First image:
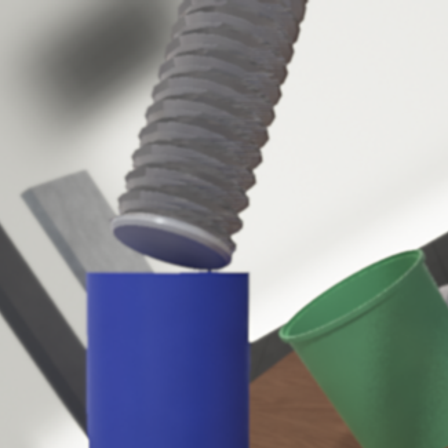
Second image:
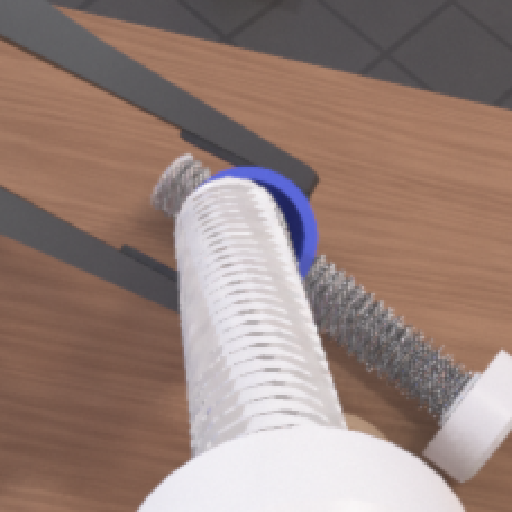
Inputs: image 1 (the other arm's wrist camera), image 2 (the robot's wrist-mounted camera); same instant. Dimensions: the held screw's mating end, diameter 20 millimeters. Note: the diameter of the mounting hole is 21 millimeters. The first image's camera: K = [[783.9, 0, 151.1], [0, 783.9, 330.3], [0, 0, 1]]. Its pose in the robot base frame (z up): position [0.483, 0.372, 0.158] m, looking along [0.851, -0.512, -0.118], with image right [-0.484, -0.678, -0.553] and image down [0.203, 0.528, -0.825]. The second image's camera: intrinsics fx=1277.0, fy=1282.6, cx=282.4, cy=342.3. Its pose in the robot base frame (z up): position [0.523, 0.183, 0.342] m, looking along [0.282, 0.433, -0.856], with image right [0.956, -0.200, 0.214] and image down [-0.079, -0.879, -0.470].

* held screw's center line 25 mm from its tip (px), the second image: (239, 280)
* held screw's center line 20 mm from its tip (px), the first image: (206, 129)
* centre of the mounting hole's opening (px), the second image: (247, 236)
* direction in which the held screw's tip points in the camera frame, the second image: [-0.10, -0.42, 0.90]
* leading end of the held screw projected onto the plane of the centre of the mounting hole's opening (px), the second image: (229, 229)
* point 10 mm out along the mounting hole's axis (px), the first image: (167, 207)

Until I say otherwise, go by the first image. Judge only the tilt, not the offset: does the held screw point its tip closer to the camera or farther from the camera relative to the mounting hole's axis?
closer

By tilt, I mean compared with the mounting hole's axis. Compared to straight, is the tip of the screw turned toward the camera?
Yes
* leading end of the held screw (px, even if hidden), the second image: (229, 228)
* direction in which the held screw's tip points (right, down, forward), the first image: [-0.29, 0.94, -0.16]

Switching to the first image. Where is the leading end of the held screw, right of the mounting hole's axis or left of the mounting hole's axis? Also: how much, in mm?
0.3 mm right
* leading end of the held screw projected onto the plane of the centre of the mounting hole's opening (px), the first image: (169, 272)
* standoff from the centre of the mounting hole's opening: 3.4 mm

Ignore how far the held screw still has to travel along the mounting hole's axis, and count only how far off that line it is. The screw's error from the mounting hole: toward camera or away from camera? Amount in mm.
Toward camera, 3.6 mm.

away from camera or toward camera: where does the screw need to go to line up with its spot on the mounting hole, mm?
away from camera, 3.6 mm
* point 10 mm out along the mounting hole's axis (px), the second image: (247, 235)

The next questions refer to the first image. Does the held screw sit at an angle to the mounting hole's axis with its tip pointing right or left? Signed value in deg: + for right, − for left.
-17

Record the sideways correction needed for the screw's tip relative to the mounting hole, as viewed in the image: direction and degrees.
Right, 17°
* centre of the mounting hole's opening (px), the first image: (168, 272)
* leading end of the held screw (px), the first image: (169, 249)

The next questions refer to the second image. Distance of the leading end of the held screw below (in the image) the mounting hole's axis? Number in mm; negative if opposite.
-1.4

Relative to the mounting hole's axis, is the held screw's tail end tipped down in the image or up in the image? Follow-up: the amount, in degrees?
21° down

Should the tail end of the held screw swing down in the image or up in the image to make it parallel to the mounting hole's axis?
up
